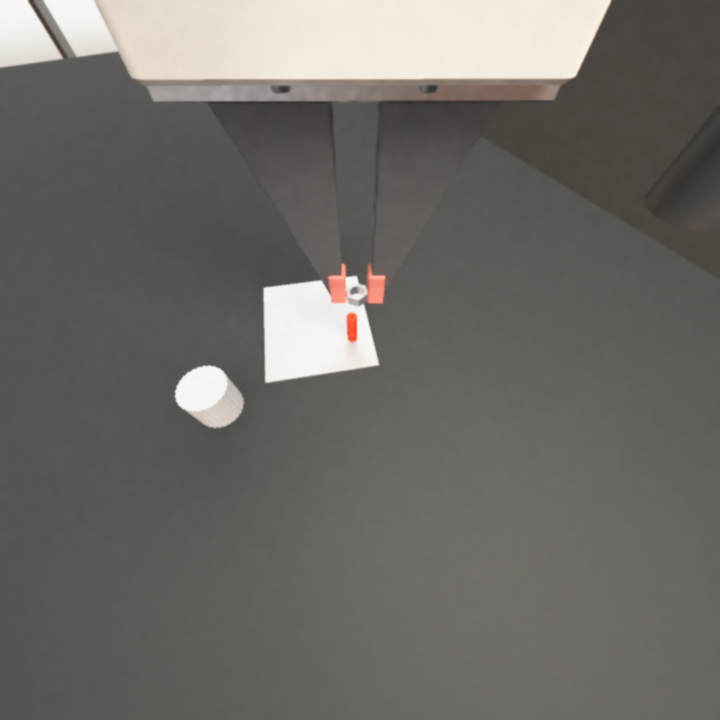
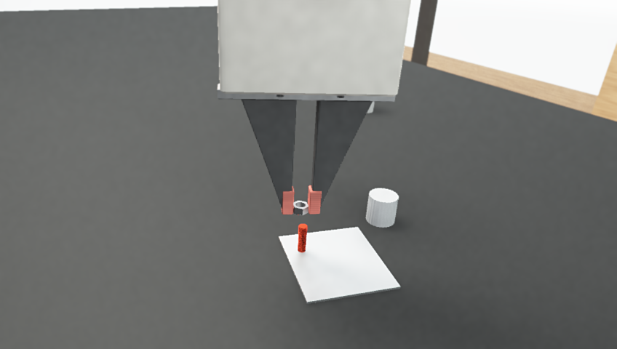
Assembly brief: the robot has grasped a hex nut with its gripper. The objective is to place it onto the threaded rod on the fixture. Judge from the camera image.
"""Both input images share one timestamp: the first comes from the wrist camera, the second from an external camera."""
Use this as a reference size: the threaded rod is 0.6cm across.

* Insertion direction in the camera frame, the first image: [0.00, 0.52, 0.86]
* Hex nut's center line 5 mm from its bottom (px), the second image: [300, 204]

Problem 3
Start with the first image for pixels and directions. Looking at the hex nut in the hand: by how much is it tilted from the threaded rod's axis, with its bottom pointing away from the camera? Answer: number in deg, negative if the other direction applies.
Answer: 0
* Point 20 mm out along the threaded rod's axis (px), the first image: [350, 288]
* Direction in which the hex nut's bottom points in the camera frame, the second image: [-0.09, 0.89, 0.45]
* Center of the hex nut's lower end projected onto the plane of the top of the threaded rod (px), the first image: [357, 314]

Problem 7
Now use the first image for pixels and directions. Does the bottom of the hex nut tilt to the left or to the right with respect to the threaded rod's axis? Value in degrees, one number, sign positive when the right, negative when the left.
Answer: 2
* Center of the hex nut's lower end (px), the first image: [357, 298]
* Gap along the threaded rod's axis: 12 mm
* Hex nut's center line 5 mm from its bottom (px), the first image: [356, 291]
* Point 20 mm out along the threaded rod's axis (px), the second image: [304, 200]
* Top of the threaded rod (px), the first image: [351, 316]
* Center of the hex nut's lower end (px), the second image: [299, 211]
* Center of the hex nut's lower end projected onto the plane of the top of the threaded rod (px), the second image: [299, 226]
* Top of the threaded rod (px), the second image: [303, 226]

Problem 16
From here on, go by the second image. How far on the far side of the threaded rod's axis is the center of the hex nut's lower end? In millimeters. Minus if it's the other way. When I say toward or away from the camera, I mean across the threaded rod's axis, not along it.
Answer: -1

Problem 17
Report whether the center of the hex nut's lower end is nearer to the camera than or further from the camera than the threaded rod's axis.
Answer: Nearer
